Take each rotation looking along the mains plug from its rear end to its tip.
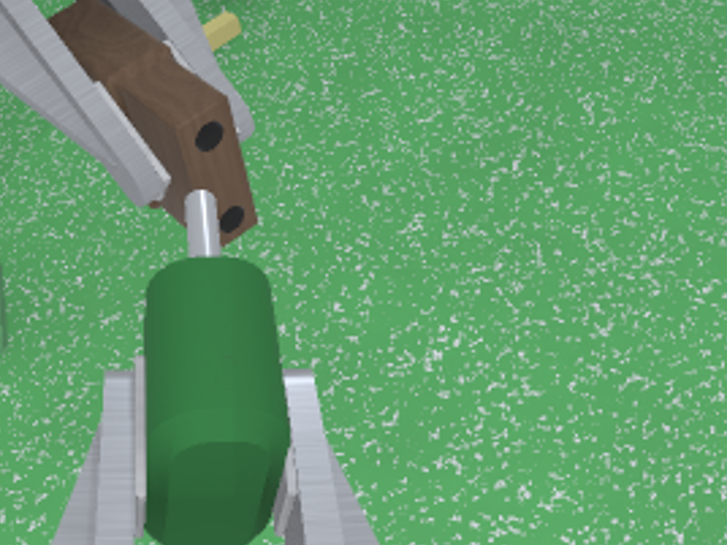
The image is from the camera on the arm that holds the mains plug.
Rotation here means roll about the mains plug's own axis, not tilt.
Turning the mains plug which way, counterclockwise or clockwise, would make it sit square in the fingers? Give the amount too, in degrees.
0°
